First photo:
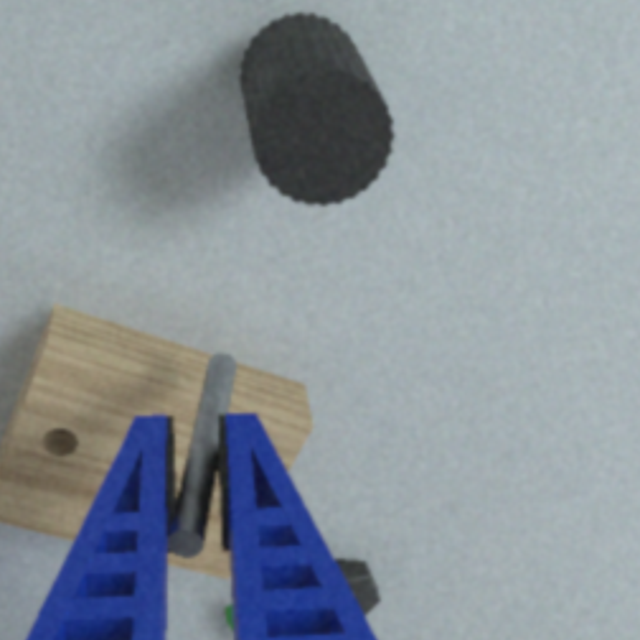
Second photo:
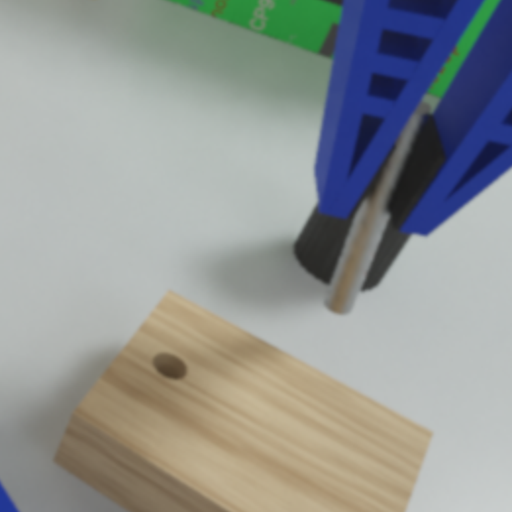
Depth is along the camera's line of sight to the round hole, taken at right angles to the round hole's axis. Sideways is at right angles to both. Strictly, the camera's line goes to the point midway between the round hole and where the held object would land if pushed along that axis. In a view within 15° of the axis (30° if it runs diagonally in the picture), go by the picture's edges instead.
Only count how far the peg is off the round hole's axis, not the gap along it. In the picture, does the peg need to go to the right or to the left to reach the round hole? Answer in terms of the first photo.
It needs to go to the left.

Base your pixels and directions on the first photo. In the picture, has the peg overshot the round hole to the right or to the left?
It has overshot to the right.

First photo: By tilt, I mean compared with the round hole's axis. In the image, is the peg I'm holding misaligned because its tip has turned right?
Yes

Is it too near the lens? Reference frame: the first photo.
Yes

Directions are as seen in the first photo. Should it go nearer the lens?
No
